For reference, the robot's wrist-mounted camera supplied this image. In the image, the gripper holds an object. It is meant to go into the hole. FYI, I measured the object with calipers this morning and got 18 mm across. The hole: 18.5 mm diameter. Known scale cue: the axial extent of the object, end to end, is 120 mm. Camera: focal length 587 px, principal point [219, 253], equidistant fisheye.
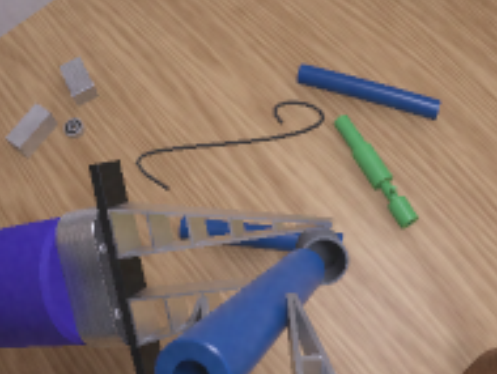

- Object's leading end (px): [303, 270]
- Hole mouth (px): [324, 261]
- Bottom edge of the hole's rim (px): [323, 282]
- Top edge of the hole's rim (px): [324, 239]
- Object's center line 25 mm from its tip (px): [289, 283]
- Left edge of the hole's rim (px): [301, 260]
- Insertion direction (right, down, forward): [0.09, -0.18, 0.98]
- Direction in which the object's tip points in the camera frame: [0.33, -0.17, 0.93]

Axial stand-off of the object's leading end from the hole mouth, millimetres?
Unclear from nearly end-on: probably 1 to 27 mm. A look from the side would help.
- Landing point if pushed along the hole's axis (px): [302, 266]
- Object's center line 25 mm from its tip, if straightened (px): [306, 285]

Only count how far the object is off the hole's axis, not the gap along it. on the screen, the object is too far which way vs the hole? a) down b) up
a

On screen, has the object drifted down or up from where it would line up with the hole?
Down

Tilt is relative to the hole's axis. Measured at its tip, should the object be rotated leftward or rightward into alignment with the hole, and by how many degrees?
Leftward, 14°

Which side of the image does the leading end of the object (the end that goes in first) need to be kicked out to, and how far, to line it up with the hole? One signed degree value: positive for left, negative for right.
14°
